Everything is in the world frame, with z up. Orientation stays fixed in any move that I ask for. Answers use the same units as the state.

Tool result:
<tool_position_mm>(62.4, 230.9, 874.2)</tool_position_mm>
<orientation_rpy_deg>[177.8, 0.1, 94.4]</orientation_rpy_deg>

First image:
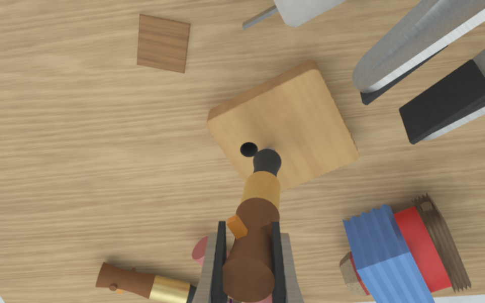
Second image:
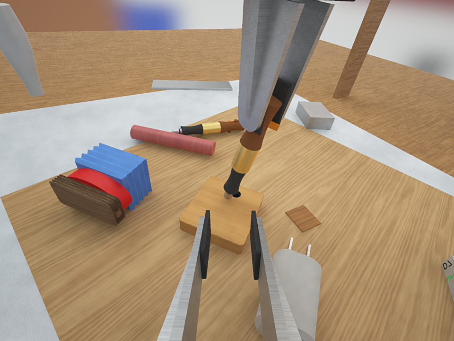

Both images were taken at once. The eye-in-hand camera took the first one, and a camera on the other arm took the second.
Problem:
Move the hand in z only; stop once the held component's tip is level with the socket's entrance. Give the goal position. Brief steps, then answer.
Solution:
Now at (62.4, 230.9, 874.2)
Move by (0.0, 0.0, -2.6)
x: 62.4 + 0.0 = 62.4
y: 230.9 + 0.0 = 230.9
z: 874.2 - 2.6 = 871.6
Answer: (62.4, 230.9, 871.6)
